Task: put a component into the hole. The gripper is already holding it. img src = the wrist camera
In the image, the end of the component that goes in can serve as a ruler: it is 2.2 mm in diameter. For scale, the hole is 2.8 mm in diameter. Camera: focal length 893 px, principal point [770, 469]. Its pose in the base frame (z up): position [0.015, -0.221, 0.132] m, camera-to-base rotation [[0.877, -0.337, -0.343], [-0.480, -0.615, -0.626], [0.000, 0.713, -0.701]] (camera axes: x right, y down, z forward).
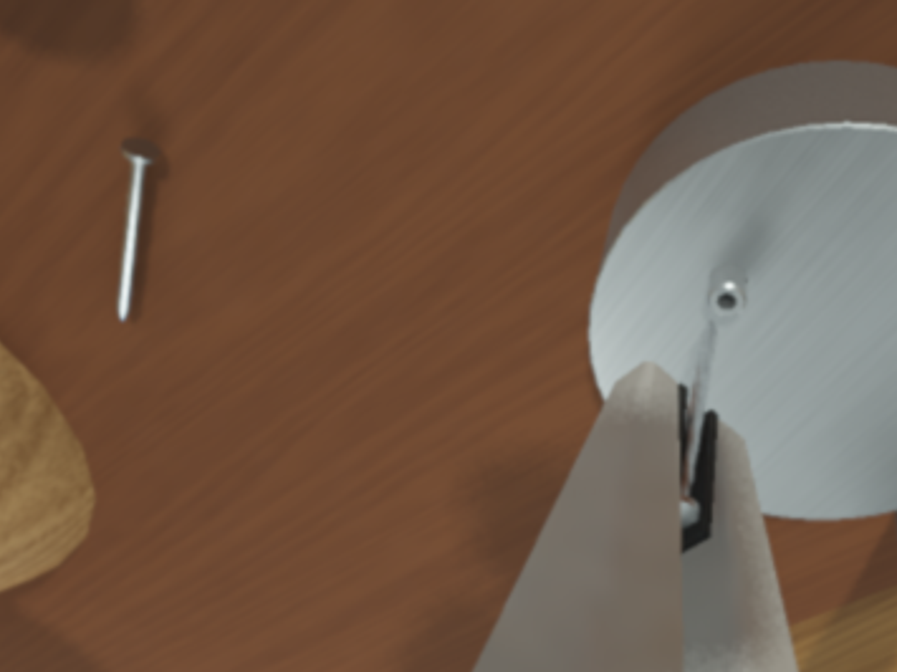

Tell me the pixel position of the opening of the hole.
[726, 301]
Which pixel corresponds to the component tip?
[712, 318]
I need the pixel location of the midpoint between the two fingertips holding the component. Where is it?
[682, 409]
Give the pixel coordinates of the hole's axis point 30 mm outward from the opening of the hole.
[718, 449]
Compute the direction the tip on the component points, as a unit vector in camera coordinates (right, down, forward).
[0.06, -0.72, 0.69]
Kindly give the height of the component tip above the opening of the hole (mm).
1.6 mm
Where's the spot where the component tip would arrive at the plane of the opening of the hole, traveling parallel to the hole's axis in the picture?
[712, 311]
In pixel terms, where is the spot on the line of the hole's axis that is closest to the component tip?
[726, 308]
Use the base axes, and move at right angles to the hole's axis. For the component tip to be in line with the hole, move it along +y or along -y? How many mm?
+y, 0.5 mm
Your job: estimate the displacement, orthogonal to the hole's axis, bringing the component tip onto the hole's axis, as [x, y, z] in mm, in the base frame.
[2.6, 0.5, 0.0]
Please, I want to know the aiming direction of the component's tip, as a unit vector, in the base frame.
[0.06, -0.02, -1.00]
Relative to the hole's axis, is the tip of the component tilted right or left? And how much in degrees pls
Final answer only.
right, 3°
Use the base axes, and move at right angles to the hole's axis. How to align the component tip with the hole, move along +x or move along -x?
+x
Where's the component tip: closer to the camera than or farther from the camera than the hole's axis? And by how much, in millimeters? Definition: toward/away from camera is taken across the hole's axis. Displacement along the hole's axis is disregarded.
farther, 1.9 mm
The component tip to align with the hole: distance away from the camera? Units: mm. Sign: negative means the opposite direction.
-1.9
